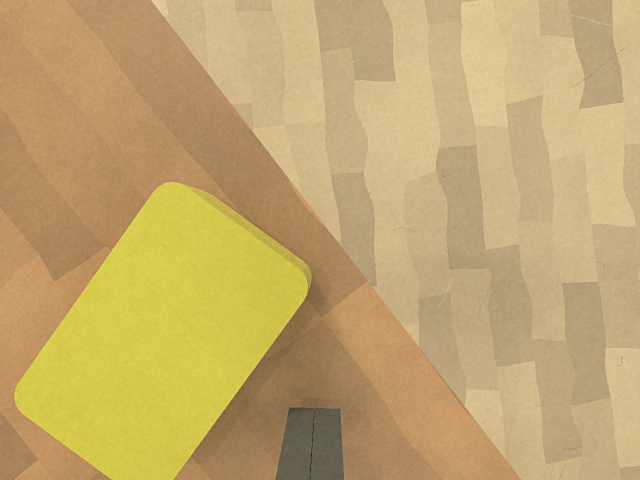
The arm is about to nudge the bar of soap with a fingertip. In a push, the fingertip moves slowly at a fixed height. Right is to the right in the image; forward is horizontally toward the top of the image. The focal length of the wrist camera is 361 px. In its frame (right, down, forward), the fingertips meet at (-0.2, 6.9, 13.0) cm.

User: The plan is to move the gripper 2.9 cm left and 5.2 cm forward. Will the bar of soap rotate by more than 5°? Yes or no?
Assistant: Yes
